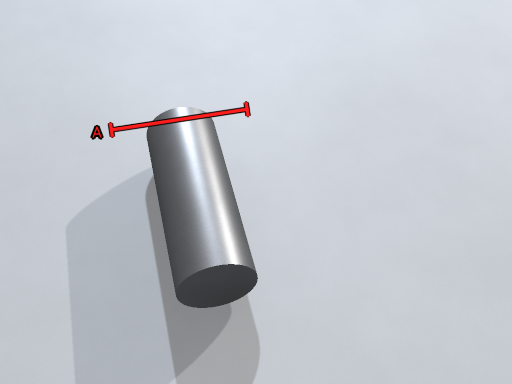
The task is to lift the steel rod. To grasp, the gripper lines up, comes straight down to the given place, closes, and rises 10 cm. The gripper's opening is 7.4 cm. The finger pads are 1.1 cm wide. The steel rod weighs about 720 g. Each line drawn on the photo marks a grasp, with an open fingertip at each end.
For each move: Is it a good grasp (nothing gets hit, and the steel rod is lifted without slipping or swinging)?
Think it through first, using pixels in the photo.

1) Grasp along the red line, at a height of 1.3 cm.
Open fingertips: (111, 129) and (247, 109)
Way in: clear.
Between the pads: nothing. They close 0.9 cm to the side of it.
Answer: No.
